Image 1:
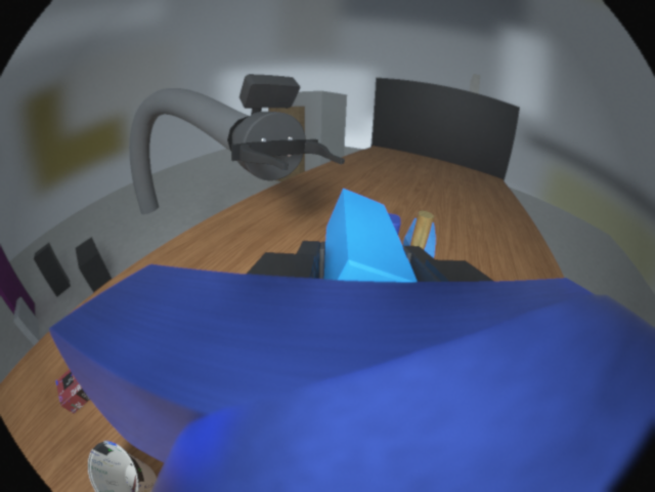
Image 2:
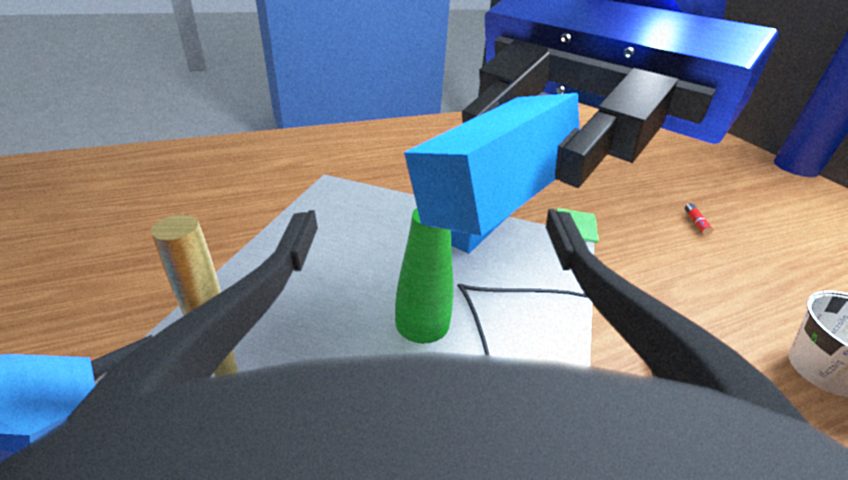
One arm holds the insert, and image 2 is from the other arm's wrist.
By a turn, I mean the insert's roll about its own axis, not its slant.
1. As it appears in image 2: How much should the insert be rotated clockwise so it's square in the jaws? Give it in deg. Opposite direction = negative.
19
